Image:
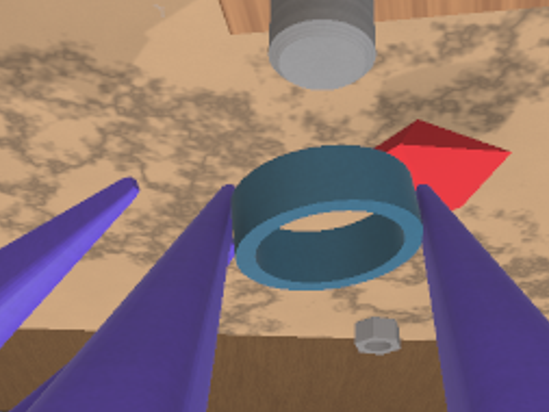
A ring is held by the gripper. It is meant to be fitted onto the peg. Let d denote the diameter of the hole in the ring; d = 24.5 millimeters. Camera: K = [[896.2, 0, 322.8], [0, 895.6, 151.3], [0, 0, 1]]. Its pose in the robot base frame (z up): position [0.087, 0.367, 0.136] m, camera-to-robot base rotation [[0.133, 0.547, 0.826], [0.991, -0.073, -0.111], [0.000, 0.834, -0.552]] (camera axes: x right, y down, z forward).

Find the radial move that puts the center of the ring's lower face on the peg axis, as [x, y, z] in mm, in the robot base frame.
[0.0, 0.0, 0.0]
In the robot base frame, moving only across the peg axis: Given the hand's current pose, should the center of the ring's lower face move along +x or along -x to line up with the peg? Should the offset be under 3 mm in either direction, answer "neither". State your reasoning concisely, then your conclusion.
Move right ≈ 0.0 mm, along [0.13, 0.99, 0.00]
Move to the far side ≈ 0.0 mm, along [0.99, -0.13, 0.00]
x: 0.0 × 0.13 + 0.0 × 0.99 = 0.0 mm
Final answer: neither
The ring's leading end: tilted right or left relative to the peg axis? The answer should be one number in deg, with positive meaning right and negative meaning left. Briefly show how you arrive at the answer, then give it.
Leading end at [322, 195]
10 mm back along its center line: [330, 248]
If it were straight, that would be at [322, 248]
The difference has a component of 8.3 px right
At about 6.17 px/mm, that's 8.3 / 6.17 = 1.3 mm
Its tail end leans asin(1.3 / 10) = 7° that way, so its leading end points left
Final answer: -7
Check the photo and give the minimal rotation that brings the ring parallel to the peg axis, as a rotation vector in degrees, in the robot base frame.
[8, -1, 0]
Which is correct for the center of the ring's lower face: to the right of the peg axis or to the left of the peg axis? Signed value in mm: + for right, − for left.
0.0
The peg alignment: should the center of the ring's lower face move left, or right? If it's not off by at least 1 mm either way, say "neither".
neither
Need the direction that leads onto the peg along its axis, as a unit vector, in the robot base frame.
[0.00, 0.00, -1.00]
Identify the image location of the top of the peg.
[322, 64]
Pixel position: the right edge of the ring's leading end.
[411, 185]
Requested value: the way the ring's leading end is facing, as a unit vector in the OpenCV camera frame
[-0.13, -0.83, 0.55]
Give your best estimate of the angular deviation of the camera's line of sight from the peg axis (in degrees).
51°
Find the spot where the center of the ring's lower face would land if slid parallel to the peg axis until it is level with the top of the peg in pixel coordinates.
[322, 63]
